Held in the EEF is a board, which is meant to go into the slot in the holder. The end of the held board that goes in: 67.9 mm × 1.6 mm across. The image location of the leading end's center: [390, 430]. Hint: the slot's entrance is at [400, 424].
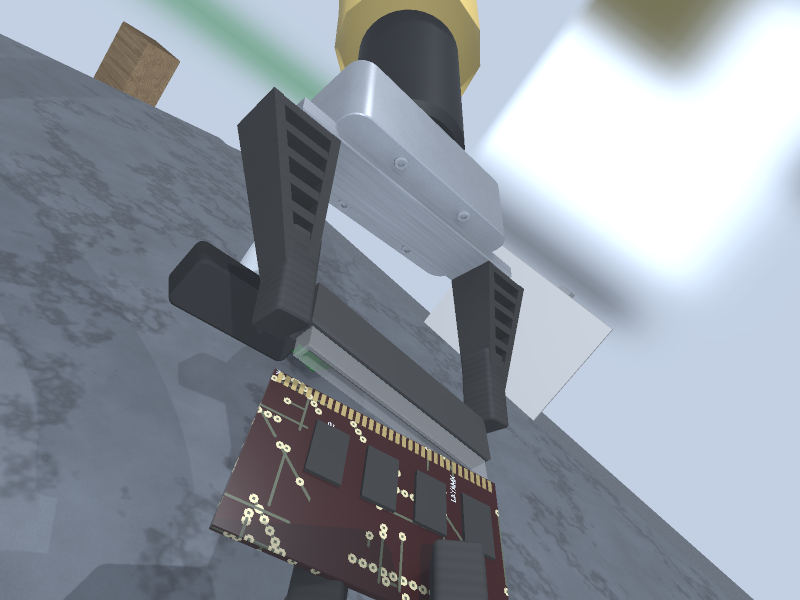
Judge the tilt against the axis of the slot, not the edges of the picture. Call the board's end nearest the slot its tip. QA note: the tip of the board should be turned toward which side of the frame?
Left

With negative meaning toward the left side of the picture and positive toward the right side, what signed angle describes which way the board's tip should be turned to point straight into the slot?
-4°

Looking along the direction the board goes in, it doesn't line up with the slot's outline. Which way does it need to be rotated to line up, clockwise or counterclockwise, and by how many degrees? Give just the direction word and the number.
clockwise 15

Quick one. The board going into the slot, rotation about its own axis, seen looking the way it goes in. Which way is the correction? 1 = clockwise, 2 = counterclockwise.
1

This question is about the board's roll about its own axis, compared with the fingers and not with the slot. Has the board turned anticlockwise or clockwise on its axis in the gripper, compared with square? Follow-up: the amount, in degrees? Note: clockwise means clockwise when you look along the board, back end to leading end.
Clockwise, 31°

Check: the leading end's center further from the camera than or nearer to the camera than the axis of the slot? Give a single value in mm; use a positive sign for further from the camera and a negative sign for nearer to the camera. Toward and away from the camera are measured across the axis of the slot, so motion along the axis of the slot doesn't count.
-3.4

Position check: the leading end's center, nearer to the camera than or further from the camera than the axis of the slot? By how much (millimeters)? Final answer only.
Nearer, 3.4 mm

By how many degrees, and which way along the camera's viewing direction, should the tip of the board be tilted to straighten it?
5° toward the camera

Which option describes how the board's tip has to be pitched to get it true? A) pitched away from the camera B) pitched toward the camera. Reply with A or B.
B

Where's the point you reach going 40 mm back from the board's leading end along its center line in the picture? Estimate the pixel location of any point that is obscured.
[375, 579]

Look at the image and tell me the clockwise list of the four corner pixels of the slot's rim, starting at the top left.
[300, 356], [309, 349], [481, 479], [472, 484]

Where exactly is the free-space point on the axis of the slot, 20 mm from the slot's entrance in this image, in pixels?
[401, 488]

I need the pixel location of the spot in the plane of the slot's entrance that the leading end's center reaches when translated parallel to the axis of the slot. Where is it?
[390, 415]

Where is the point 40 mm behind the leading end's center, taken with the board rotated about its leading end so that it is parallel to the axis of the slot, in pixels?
[389, 588]

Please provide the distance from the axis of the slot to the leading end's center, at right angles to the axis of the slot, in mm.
4.4 mm

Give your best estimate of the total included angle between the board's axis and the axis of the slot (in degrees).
6°
